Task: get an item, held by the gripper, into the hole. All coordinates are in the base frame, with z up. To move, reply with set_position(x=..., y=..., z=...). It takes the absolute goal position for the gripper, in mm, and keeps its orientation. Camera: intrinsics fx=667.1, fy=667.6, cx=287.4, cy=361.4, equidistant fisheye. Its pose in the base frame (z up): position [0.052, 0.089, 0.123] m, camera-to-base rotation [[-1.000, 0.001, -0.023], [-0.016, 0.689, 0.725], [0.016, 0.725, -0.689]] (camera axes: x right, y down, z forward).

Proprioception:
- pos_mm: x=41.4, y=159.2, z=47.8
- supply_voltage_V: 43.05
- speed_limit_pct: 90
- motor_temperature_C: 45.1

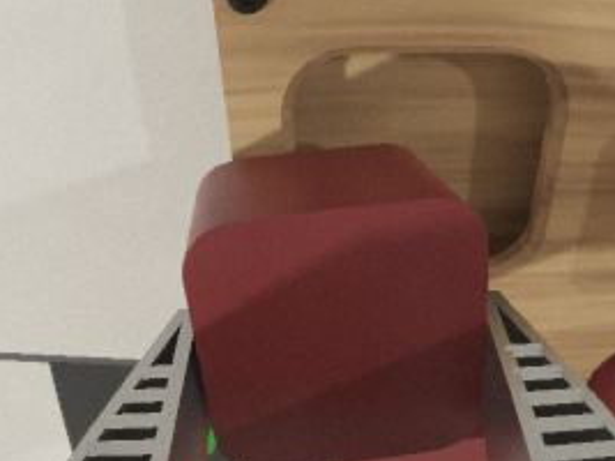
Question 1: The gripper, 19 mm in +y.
set_position(x=41.4, y=178.2, z=47.8)
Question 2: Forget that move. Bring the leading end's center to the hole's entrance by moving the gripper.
set_position(x=22.0, y=145.4, z=40.9)
